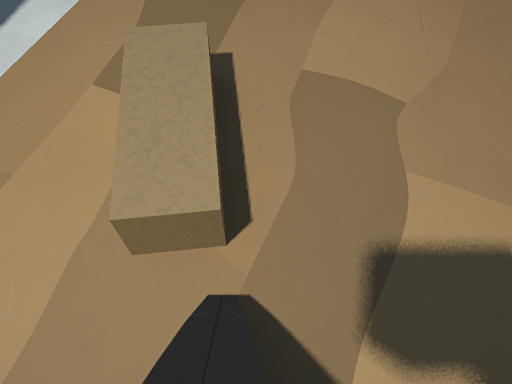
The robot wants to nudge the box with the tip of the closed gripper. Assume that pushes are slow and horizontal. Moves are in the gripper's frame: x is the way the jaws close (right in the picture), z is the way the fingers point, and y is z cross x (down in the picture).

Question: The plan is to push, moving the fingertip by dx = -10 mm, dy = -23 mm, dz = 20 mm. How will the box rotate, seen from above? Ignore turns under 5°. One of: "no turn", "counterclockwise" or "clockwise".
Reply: no turn

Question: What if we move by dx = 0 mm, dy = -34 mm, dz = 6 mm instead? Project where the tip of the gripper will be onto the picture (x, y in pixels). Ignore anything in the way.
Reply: (225, 188)

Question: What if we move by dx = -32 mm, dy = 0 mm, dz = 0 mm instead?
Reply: (109, 311)

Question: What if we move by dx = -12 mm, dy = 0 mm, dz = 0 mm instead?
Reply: (179, 312)
